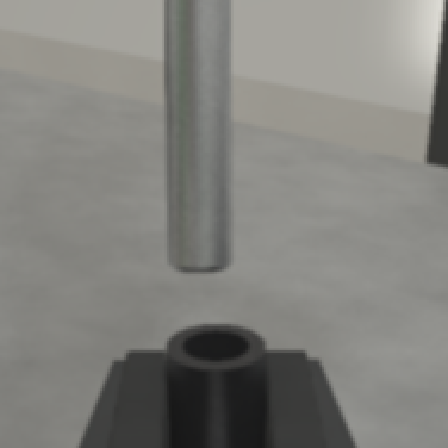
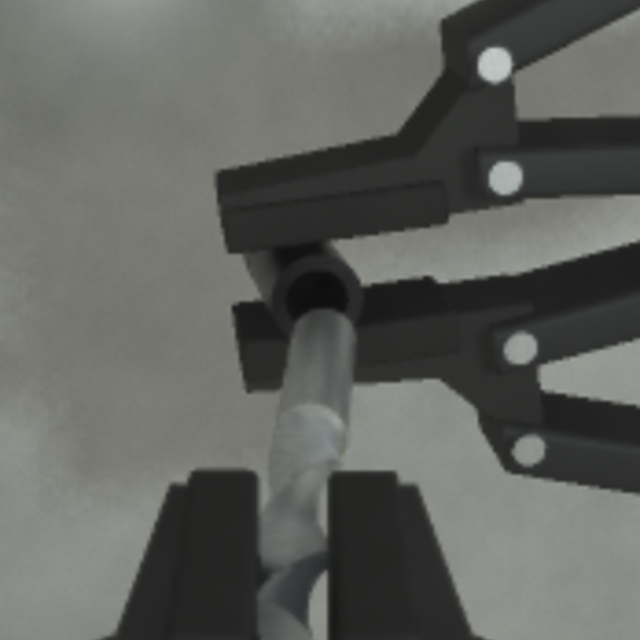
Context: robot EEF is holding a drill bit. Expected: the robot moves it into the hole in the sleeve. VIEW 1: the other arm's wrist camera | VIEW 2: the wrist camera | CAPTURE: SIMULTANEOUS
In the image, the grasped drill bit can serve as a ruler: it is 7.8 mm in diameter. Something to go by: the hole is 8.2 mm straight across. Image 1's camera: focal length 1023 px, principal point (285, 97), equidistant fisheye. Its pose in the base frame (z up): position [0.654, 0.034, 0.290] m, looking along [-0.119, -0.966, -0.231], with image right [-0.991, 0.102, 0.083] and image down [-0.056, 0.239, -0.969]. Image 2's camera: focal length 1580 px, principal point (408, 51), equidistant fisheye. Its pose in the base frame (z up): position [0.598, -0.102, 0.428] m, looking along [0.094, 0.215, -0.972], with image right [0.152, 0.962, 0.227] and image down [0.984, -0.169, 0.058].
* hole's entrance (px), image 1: (216, 345)
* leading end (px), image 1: (200, 268)
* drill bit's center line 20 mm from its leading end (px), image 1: (198, 98)
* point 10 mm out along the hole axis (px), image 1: (215, 270)
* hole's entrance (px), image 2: (317, 300)
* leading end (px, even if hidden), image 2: (324, 336)
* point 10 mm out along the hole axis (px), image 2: (332, 322)
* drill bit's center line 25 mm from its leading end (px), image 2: (313, 414)
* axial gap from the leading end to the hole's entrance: 9.7 mm
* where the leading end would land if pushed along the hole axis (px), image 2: (310, 314)
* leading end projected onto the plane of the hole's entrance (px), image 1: (201, 341)

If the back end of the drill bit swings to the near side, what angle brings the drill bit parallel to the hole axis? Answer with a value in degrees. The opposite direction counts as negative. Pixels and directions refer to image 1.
13

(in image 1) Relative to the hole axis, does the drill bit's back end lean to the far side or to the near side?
far side

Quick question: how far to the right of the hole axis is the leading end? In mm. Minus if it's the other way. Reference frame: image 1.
-1.7

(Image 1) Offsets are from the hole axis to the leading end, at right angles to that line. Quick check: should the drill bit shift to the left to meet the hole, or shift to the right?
It should shift to the right.

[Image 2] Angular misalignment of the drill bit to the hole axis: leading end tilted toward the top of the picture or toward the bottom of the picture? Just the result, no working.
up
